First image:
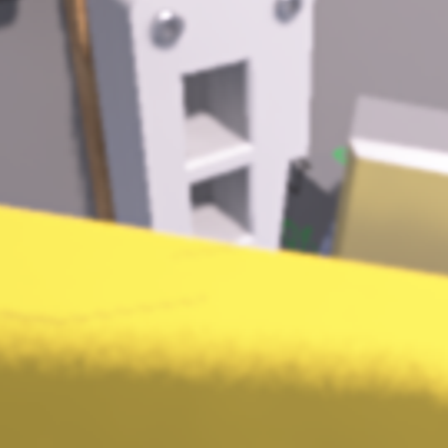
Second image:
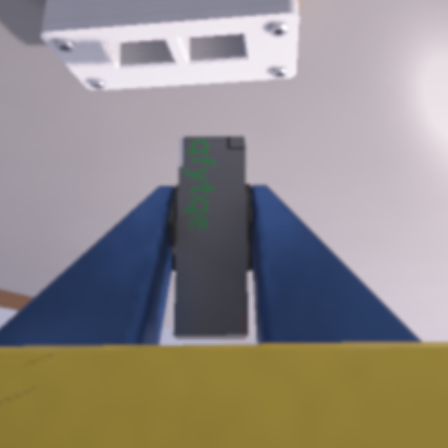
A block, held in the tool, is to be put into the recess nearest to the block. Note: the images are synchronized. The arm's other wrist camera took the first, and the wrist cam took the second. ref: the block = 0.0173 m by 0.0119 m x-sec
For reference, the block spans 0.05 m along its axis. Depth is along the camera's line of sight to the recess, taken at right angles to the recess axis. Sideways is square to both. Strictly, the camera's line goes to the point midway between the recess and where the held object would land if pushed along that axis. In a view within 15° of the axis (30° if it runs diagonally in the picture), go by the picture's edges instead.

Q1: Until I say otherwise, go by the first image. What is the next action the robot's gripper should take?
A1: Roll the block 6° counterclockwise, as seen from its rear end. Then slide it straight in.
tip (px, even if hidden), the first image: [311, 196]
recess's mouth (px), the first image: [218, 113]
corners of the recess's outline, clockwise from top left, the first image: [183, 77], [249, 61], [250, 146], [189, 165]
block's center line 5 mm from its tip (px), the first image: [329, 212]
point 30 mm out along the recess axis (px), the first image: [313, 196]
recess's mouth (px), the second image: [214, 49]
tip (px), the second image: [213, 142]
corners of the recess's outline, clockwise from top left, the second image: [179, 39], [242, 34], [246, 59], [189, 63]
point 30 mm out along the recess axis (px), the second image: [213, 144]
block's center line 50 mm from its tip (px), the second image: [212, 337]
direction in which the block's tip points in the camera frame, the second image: [-0.01, -0.95, 0.31]
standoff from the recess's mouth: 29.5 mm
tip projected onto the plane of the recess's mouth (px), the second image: [214, 49]
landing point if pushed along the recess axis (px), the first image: [218, 114]
